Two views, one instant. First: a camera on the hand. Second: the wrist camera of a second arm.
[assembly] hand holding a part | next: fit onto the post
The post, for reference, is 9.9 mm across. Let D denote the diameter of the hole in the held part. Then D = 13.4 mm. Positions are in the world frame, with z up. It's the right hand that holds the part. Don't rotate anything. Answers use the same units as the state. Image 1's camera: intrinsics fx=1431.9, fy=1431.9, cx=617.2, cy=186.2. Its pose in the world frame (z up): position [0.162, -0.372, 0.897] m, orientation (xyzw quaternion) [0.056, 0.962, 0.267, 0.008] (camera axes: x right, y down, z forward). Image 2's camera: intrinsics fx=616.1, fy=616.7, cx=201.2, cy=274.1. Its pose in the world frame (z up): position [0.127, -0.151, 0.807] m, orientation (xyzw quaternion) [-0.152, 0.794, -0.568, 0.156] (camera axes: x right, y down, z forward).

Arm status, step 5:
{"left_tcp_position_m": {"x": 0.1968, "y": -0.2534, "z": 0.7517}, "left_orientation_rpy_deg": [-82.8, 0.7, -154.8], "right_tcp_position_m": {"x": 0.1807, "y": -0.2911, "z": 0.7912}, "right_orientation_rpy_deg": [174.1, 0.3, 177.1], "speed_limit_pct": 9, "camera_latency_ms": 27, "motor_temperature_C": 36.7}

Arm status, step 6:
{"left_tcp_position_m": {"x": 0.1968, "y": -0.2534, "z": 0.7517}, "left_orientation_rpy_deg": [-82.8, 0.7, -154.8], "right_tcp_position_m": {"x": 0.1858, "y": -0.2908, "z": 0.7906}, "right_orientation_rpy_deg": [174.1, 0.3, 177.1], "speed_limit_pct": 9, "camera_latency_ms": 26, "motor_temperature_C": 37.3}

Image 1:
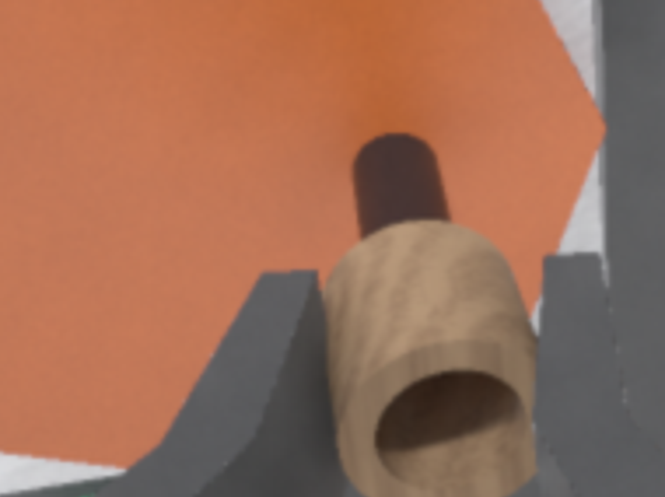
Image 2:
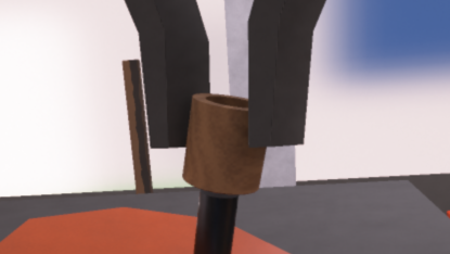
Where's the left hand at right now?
{"x": 0.1968, "y": -0.2534, "z": 0.7517}
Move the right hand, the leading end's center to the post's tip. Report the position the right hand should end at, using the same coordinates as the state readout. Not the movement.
{"x": 0.1863, "y": -0.2909, "z": 0.7881}
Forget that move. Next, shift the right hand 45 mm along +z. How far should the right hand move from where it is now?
{"x": 0.0000, "y": 0.0000, "z": 0.0450}
